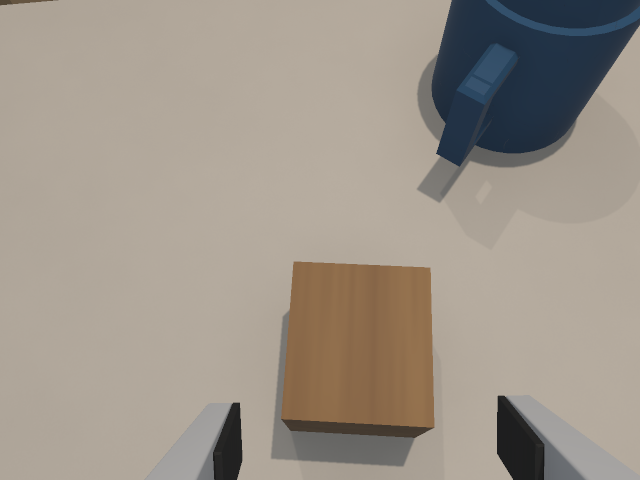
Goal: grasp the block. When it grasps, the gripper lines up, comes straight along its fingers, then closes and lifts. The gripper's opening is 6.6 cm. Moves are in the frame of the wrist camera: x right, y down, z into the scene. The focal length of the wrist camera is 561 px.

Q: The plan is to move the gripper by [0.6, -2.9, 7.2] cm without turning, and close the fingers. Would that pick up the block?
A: Yes
